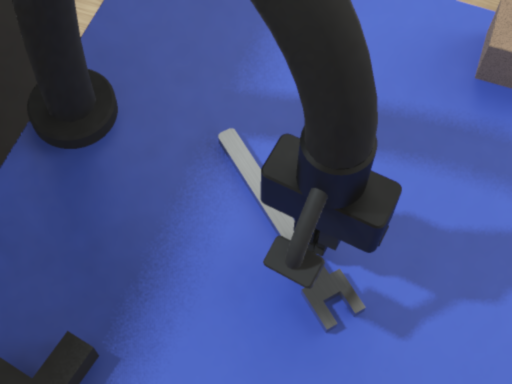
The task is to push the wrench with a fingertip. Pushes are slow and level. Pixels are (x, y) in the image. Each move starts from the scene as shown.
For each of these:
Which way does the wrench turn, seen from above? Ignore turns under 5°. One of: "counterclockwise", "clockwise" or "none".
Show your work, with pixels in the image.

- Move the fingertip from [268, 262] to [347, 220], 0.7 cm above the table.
Center of mass: [287, 229]
Looking along the push, its line passes 2.1 cm right of the center of mass.
Pushing on the right turns it counterclockwise.
Answer: counterclockwise

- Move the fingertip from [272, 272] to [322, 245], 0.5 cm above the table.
Center of mass: [287, 229]
Looking along the push, its line passes 3.0 cm right of the center of mass.
Pushing on the right turns it counterclockwise.
Answer: counterclockwise

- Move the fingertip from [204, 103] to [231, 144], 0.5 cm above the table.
Center of mass: [287, 229]
The line of the push goes through the center of mass.
That leaves almost no lever to turn it.
Answer: none

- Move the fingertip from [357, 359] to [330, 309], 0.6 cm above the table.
Center of mass: [287, 229]
The line of the push goes through the center of mass.
That leaves almost no lever to turn it.
Answer: none
